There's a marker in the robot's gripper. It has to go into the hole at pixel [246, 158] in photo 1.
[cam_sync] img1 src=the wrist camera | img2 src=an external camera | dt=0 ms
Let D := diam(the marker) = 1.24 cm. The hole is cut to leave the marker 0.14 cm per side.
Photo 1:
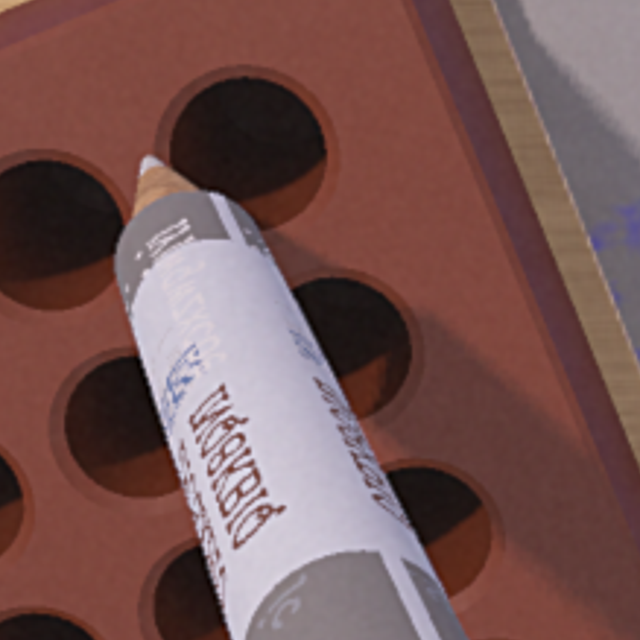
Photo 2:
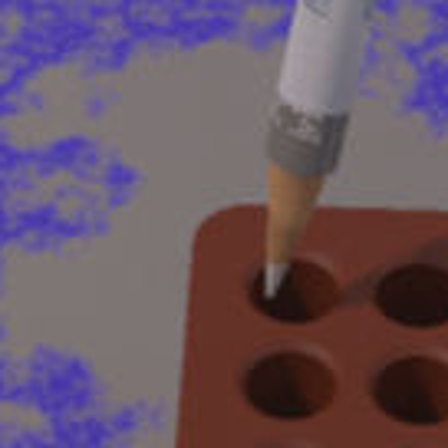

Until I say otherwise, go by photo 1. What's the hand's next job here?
Swing the marker's tail end 14° left and 6° up in the image, pivoting on its leading end. Shift the marker 8.7 mm right. Then slide it straight in.

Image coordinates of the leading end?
(149, 162)

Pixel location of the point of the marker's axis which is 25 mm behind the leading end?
(185, 250)

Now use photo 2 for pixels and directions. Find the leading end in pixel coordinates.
(269, 294)

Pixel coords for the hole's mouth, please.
(294, 285)

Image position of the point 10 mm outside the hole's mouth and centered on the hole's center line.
(294, 243)

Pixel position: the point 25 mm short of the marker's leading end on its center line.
(298, 170)

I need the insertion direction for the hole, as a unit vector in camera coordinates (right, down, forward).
[0.03, 0.83, 0.56]

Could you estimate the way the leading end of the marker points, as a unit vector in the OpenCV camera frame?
[-0.17, 0.90, 0.39]

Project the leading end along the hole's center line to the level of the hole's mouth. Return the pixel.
(269, 317)

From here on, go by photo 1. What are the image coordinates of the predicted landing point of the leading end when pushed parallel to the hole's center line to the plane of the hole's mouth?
(156, 150)

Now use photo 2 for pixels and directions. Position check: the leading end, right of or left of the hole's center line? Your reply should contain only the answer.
Left

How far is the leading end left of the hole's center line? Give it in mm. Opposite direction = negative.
4.3
